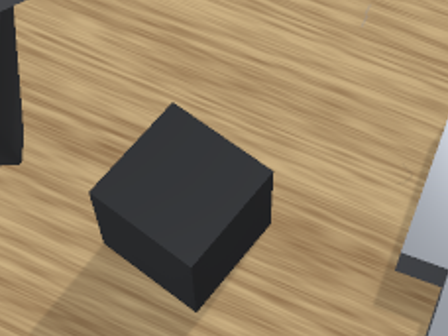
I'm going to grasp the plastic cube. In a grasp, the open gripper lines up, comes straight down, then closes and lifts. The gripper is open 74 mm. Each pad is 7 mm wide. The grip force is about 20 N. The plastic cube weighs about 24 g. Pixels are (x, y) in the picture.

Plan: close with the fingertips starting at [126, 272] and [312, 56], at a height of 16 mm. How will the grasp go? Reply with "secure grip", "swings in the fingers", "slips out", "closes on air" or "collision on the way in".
secure grip
